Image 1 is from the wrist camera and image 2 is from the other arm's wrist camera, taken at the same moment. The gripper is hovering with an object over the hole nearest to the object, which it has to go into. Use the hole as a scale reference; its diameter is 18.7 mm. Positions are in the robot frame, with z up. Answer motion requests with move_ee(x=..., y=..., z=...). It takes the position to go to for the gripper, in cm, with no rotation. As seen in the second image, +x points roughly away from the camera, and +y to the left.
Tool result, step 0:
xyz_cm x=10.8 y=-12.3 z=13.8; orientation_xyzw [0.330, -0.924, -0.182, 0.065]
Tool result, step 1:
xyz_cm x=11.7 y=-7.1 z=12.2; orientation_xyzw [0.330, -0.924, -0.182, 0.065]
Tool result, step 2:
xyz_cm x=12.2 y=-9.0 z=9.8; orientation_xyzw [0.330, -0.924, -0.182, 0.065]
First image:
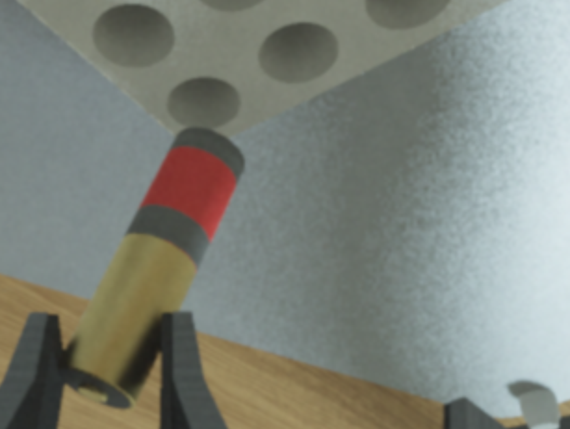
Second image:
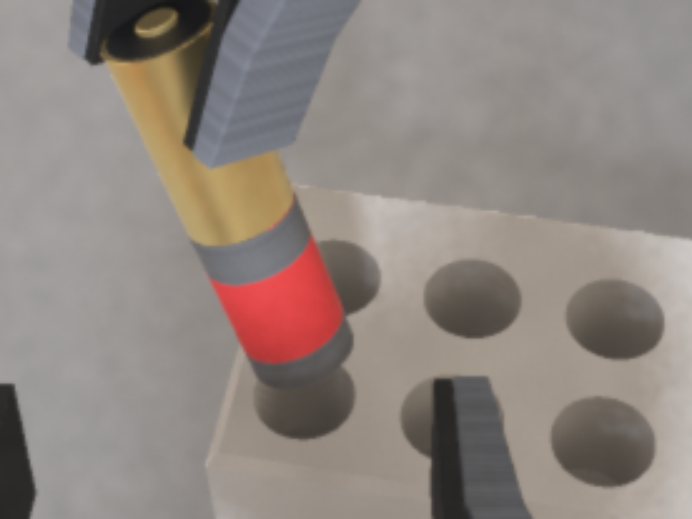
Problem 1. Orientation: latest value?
[0.330, -0.924, -0.182, 0.065]
